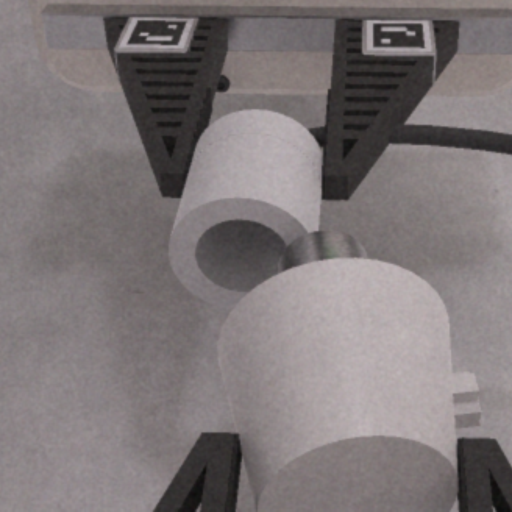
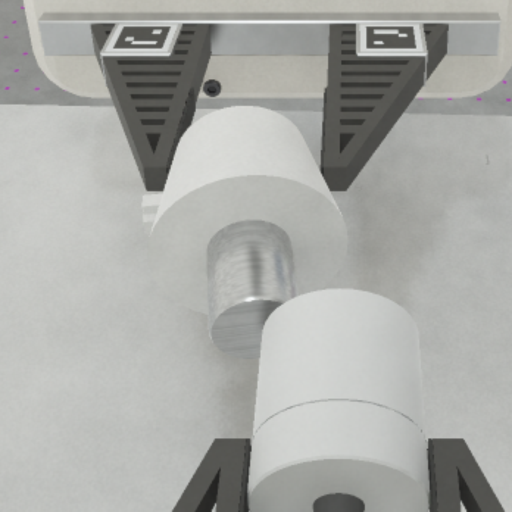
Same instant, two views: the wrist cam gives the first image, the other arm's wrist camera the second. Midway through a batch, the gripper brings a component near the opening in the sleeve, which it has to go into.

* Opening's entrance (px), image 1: [242, 256]
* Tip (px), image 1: [322, 262]
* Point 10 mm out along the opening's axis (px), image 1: [235, 298]
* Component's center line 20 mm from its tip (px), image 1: [336, 355]
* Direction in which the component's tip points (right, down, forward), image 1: [-0.13, -0.51, 0.85]
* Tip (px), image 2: [255, 330]
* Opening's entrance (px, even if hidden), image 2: [340, 339]
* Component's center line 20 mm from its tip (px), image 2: [248, 242]
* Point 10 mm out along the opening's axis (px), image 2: [341, 290]
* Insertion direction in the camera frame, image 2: [0.00, 0.60, -0.80]
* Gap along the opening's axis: 1.5 mm
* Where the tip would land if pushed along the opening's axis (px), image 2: [255, 337]
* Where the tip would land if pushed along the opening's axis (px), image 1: [322, 256]
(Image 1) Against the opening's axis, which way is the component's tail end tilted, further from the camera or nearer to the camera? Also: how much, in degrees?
1.4° further
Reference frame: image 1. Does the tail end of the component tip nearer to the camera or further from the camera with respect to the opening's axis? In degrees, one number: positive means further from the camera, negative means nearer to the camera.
1.4
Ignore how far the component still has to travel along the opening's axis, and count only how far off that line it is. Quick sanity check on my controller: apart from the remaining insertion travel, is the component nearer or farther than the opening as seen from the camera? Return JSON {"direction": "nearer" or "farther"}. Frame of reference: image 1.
{"direction": "nearer"}
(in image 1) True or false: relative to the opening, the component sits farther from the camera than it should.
False
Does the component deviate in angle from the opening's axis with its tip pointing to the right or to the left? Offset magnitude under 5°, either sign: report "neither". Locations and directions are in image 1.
Left
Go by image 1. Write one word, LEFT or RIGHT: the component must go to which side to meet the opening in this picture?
LEFT
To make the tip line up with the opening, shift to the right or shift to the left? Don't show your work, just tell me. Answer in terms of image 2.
Right
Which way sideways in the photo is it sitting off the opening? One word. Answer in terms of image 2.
left
